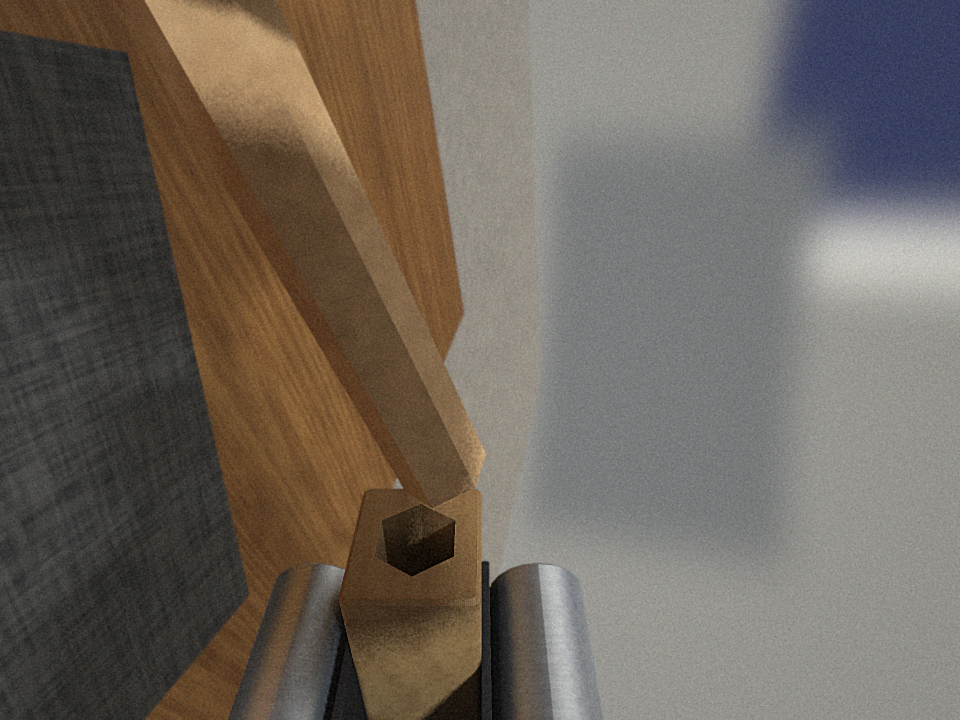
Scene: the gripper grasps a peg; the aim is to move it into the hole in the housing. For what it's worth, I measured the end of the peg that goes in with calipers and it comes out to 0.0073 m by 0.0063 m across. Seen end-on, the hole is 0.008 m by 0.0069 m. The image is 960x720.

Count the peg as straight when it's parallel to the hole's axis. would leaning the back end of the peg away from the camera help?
no
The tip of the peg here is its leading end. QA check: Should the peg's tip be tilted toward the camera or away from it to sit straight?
The tip should be tilted 4° away from the camera.
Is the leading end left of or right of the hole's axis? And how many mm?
2.9 mm right
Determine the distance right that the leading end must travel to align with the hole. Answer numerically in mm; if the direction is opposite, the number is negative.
-2.9
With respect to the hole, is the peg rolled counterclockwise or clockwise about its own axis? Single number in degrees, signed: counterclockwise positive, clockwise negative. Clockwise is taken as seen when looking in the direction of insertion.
-14
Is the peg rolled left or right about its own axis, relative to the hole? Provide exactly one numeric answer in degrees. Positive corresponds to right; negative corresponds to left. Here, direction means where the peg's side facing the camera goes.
-14
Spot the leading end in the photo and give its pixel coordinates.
x=445, y=473
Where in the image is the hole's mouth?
x=416, y=537
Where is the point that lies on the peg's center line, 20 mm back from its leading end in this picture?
x=331, y=255
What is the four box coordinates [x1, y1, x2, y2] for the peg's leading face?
[407, 443, 484, 505]
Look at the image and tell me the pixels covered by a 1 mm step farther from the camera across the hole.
9.0
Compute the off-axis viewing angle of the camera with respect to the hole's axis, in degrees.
39
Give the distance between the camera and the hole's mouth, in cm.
5.2 cm
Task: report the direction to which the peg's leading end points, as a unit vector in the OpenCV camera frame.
[0.34, 0.80, 0.49]
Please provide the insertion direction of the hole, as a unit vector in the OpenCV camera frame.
[0.00, 0.84, 0.54]
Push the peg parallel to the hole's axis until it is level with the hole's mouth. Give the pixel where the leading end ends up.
x=448, y=536
